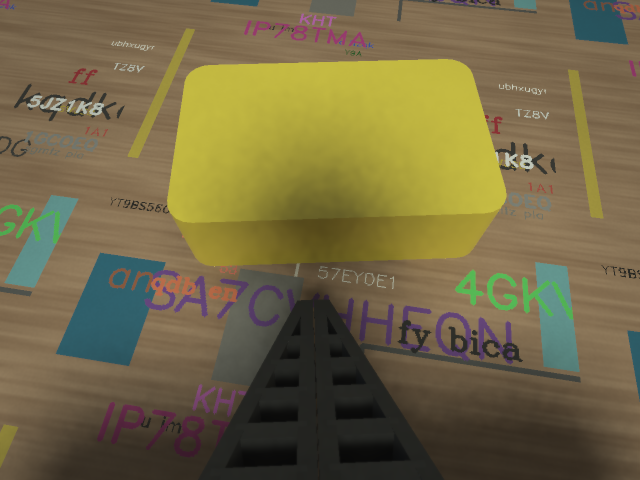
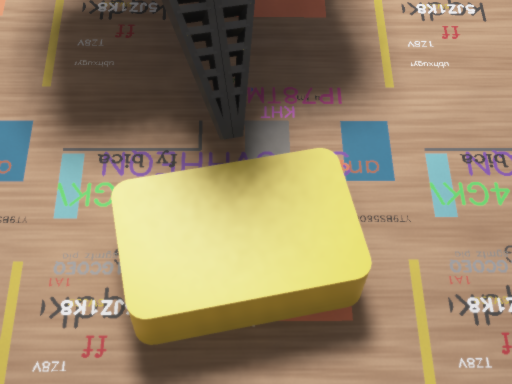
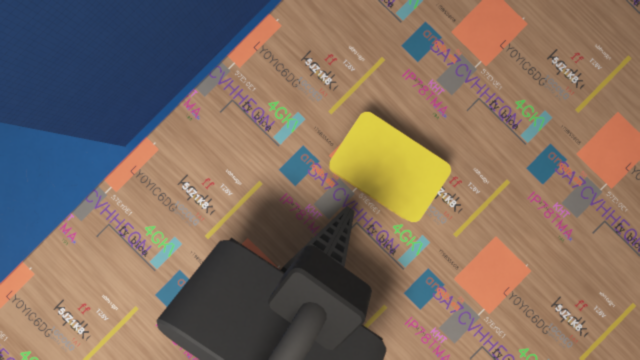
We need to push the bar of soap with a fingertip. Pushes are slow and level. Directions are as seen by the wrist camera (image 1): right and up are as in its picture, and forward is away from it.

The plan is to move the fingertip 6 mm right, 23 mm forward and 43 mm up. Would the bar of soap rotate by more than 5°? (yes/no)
no
